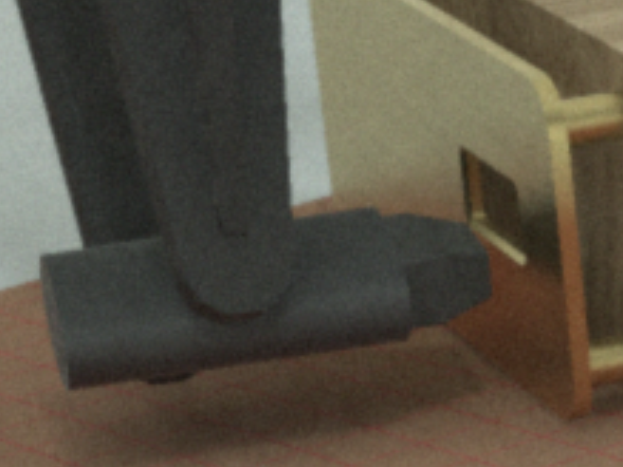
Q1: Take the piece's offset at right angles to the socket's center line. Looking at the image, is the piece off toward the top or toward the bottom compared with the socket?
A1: It's off toward the bottom of the image.
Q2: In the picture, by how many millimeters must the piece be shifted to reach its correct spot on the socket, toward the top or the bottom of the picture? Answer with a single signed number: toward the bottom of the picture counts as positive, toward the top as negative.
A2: -6 mm
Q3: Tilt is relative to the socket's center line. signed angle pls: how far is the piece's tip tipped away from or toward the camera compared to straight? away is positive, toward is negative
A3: -6°
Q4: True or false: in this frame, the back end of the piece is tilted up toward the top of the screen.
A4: True
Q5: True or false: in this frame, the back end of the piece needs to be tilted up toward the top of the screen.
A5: False
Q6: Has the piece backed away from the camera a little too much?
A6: No
